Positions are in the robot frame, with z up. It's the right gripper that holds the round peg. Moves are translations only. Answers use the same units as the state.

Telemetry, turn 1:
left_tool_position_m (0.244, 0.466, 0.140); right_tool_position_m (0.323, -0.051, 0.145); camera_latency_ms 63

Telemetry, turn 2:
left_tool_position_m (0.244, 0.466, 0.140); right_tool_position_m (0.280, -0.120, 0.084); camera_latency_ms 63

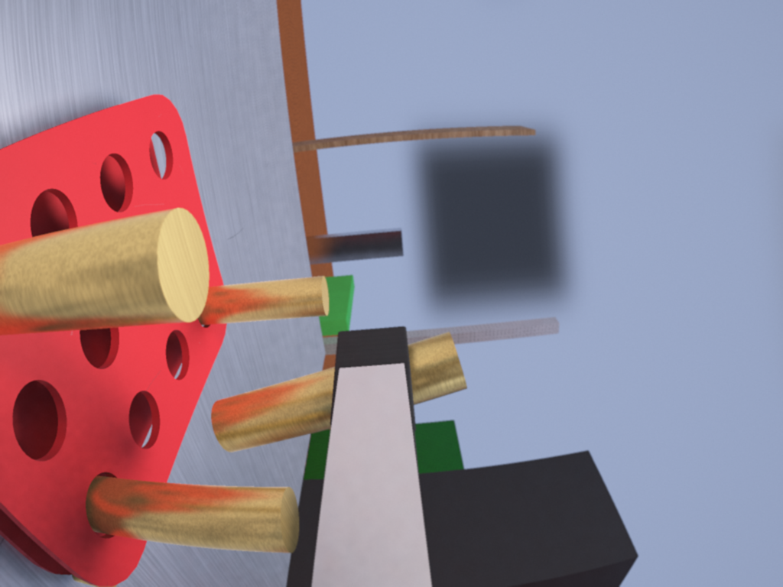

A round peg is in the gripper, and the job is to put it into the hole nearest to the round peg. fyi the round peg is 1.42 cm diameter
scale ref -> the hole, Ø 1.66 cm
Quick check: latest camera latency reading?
63 ms

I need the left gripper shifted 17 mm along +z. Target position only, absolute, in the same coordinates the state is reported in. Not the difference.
(0.244, 0.466, 0.157)

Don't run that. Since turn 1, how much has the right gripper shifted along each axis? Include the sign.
(-0.043, -0.069, -0.061)
